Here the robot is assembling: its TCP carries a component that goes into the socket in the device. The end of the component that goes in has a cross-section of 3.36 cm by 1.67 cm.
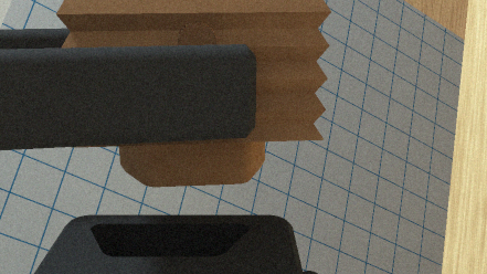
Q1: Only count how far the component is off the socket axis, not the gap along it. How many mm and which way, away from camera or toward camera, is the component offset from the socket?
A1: 10.1 mm away from the camera.

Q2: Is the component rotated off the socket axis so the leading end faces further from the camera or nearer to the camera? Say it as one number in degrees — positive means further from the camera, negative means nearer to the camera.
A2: -1

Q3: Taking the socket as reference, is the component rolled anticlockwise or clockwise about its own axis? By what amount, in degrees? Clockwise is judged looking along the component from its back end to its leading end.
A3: Anticlockwise, 7°

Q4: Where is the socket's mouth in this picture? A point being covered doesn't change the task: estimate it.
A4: (167, 239)

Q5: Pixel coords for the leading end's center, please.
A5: (195, 175)

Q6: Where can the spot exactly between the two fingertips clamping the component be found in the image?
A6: (224, 74)

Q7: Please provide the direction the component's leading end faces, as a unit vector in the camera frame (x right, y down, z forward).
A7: [0.00, 0.91, 0.42]

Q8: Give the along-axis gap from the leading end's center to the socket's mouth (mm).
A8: 11.0 mm

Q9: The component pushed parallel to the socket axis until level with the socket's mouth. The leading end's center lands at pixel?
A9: (196, 221)

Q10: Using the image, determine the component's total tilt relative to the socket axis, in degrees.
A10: 1°
